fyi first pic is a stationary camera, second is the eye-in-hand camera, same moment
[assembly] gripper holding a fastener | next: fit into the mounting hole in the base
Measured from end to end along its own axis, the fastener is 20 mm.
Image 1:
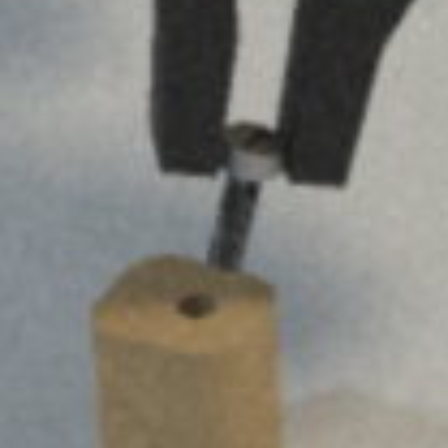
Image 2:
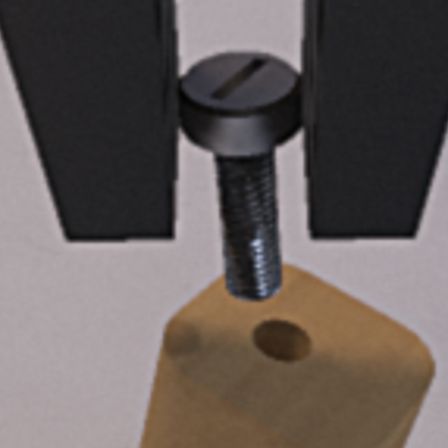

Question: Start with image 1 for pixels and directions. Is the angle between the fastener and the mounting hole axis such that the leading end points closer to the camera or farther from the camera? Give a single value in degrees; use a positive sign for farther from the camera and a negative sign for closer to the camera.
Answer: -1
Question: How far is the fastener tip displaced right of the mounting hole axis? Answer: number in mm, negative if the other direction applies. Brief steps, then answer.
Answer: Leading end at (223,264), mounting hole at (197,306)
Gap along the axis ≈ 6.3 mm
Pushed straight in, it lands at (225,302)
Its miss has a component of 28.4 px right
Scale that way ≈ 7.41 px/mm
Offset = 28.4 / 7.41 = 3.8 mm
=> 3.8
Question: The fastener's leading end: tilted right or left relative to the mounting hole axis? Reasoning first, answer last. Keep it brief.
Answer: Leading end at (223,264)
20 mm back along its center line: (254,140)
If it were straight, that would be at (216,139)
The difference has a component of 38.5 px right
At about 7.57 px/mm, that's 38.5 / 7.57 = 5.1 mm
Its top leans asin(5.1 / 20) = 15° that way, so its leading end points left
=> Left
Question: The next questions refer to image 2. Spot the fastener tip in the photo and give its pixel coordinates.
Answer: (254,284)
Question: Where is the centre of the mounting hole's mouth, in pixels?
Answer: (282,340)
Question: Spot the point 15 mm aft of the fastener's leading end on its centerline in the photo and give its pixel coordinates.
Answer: (243,137)
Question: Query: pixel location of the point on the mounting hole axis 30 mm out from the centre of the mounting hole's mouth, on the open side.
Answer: (369,50)
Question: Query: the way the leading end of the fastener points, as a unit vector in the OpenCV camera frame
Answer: [0.03, 0.75, 0.66]
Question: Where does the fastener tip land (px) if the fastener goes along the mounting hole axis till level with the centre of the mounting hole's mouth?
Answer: (240,337)
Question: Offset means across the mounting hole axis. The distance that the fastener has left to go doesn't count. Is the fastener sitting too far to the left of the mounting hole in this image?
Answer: Yes
